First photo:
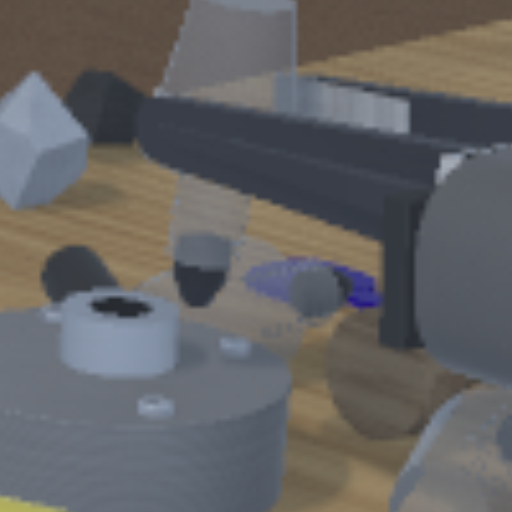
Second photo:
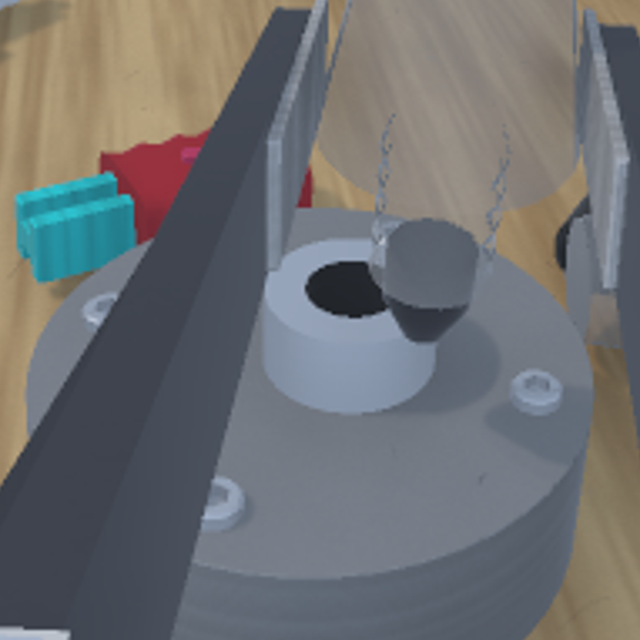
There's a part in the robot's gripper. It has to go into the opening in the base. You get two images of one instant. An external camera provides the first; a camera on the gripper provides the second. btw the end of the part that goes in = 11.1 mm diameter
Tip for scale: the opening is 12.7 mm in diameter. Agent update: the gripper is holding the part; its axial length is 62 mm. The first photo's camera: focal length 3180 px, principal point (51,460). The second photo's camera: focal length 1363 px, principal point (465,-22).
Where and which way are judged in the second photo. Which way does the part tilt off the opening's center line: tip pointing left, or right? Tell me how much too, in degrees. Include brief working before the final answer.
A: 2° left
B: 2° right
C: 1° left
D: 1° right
Tip at (422,328)
30 mm back along its center line: (448,128)
If it were straight, that would be at (440,115)
The difference has a component of 8.1 px right
At about 8.69 px/mm, that's 8.1 / 8.69 = 0.9 mm
Its back end leans asin(0.9 / 30) = 2° that way, so its tip points left
=> A

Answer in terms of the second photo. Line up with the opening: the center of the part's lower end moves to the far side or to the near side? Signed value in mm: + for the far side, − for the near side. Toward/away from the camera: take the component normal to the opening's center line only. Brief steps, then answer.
The second photo: tip at (422,328), opening at (353,288)
The first photo: tip at (195,302), opening at (120,307)
Let g be the gap along the axis, d the offset away from the second photo's camera, and s the offset to the right in the second photo
s ≈ 9.3 mm
In the second photo it looks -4.6 mm out along the axis: 0.81 g + 0.58 d - 0.02 s = -4.6
In the first photo it looks 14.6 mm across the axis (right is positive): -0.63 d + 0.77 s = 14.6
Solving: g = 3.0 mm, d = -11.8 mm
=> 11.8

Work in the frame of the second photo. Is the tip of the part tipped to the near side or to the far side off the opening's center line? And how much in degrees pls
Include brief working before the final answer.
If it were straight, the part would be seen about 53° from end-on
It's seen about 48° from end-on
Its back end leans 53 - 48 = 5° to the near side, so its tip points to the far side
=> 5° to the far side

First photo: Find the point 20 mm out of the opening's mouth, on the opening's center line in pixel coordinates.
(127,209)

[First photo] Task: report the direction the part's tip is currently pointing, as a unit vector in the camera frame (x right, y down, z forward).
[-0.14, 0.91, 0.38]

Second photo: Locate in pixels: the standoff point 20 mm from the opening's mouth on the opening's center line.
(360,157)

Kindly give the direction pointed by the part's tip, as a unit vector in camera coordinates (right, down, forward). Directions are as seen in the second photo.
[-0.11, 0.88, 0.46]

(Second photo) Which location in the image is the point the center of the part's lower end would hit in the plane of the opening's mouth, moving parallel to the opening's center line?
(421,348)

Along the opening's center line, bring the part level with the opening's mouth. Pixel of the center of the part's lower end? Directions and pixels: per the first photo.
(194,317)

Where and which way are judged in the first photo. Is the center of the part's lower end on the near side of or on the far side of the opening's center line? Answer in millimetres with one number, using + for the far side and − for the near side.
-3.0

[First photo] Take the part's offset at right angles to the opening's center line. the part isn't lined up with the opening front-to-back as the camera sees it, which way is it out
forward, toward the camera
